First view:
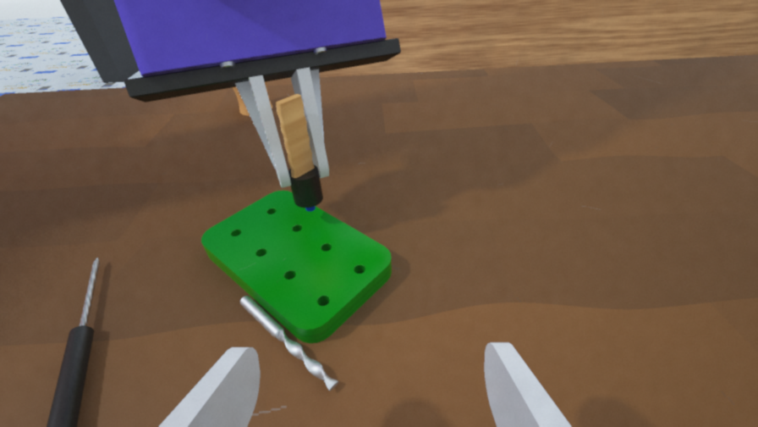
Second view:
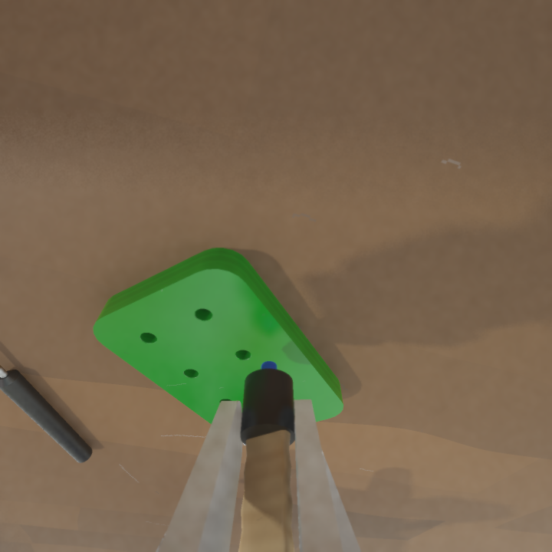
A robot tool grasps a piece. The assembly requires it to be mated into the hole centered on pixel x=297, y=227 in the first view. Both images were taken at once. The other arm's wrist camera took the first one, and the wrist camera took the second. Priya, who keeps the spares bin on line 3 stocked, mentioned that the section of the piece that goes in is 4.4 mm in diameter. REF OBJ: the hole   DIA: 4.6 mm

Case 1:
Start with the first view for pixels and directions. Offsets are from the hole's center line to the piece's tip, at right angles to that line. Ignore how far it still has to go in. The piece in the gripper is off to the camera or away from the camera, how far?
Away from the camera, 3.9 mm.
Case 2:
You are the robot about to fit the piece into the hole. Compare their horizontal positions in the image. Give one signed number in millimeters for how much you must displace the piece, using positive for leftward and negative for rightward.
+7.7 mm
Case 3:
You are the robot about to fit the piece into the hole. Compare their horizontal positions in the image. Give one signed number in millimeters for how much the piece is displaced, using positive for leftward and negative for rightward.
-7.7 mm
